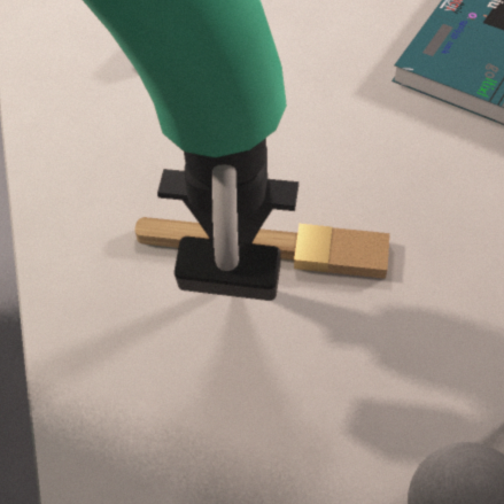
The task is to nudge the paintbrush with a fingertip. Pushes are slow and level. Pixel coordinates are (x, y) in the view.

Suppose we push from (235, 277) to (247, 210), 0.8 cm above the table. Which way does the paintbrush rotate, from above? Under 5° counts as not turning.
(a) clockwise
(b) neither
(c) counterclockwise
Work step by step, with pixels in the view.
In the view, it goes mostly up.
The center of mass is at (279, 244).
The push's line passes left of the center of mass.
Pushing up, left of the center of mass, turns it clockwise.
Answer: a
